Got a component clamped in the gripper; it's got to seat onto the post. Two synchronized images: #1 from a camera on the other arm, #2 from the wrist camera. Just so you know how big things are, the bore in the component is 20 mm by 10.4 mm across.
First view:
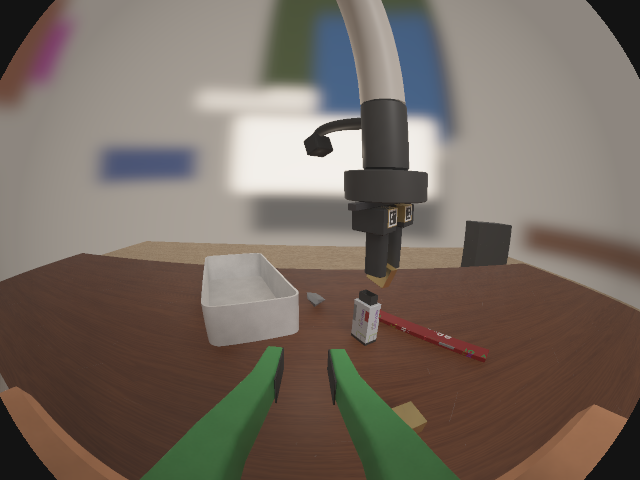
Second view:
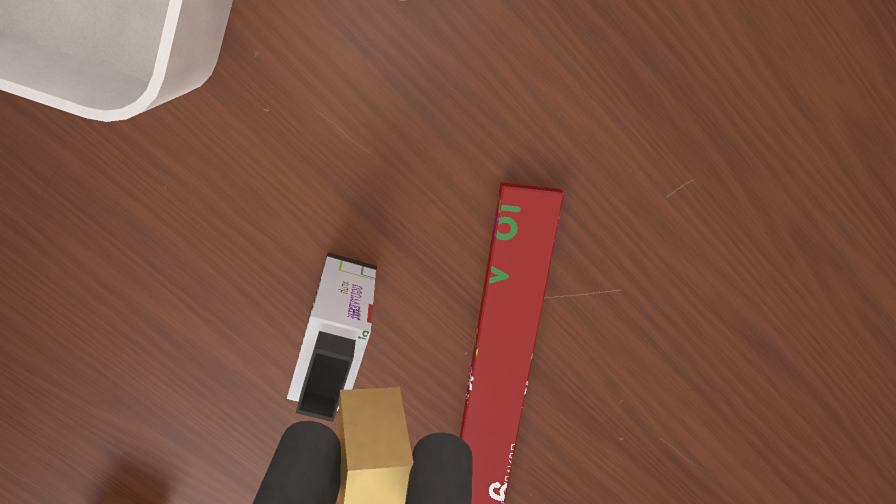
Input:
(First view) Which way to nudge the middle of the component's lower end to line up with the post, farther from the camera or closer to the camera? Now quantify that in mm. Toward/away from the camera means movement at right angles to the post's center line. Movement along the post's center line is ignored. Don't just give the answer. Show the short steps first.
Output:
The first view: leading end at (377, 281), post at (368, 293)
The second view: leading end at (365, 419), post at (324, 385)
Let g be the gap along the axis, d the offset away from the first view's camera, and s the offset to the right in the first view
s ≈ 8.0 mm
In the first view it looks 13.0 mm out along the axis: 0.92 g + 0.39 d - 0.01 s = 13.0
In the second view it looks 6.4 mm out along the axis: 0.52 g - 0.55 d + 0.65 s = 6.4
Solving: g = 10.8 mm, d = 8.0 mm
Answer: 8.0 mm closer
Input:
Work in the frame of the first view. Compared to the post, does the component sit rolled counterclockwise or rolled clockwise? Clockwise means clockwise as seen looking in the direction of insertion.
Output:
counterclockwise
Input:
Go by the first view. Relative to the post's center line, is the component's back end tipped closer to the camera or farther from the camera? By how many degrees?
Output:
2° closer
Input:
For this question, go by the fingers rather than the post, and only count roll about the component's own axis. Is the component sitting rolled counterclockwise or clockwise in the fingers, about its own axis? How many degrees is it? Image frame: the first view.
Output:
6° clockwise
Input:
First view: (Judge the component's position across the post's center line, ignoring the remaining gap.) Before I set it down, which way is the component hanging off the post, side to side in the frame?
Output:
Right
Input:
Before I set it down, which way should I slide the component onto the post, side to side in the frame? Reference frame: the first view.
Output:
Left
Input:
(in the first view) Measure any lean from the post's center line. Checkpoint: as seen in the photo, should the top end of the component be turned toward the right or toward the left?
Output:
left
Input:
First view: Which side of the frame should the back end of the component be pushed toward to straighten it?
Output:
Left
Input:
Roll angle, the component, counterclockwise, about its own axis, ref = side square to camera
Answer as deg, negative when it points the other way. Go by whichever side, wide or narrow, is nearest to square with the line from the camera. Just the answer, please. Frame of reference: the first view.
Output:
-26
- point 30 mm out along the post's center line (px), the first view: (371, 266)
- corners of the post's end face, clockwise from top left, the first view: (359, 291), (366, 289), (378, 295), (371, 297)
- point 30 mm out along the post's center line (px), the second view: (310, 458)
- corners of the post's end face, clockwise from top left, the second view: (314, 348), (353, 358), (333, 422), (295, 413)
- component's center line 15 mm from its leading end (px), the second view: (372, 472)
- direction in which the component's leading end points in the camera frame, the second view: [-0.19, -0.62, 0.76]
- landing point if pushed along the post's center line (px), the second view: (367, 396)
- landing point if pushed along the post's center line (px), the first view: (376, 291)
